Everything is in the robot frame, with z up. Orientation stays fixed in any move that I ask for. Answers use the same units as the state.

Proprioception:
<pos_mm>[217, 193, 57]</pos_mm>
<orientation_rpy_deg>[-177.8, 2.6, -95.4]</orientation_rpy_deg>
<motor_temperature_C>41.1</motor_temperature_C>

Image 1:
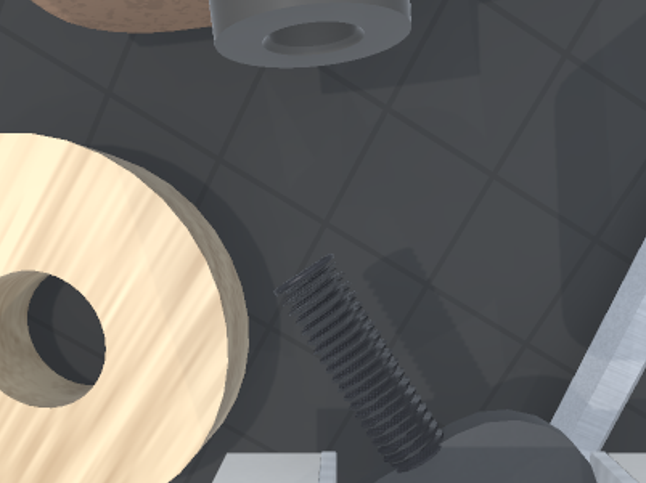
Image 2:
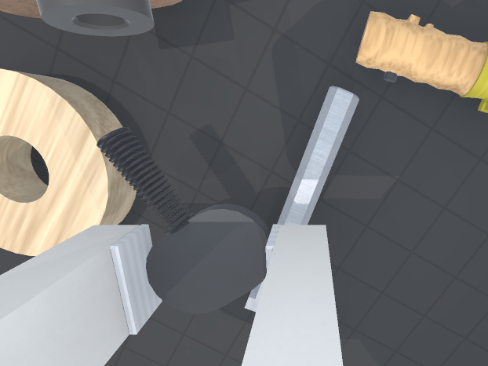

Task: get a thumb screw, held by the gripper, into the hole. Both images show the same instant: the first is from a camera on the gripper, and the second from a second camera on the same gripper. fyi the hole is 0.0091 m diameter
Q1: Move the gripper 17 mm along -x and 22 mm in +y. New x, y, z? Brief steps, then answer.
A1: Now at [217, 193, 57]
Move by [-17, 22, 0]
x: 217 - 17 = 200
y: 193 + 22 = 215
z: 57 + 0 = 57
Answer: [200, 215, 57]
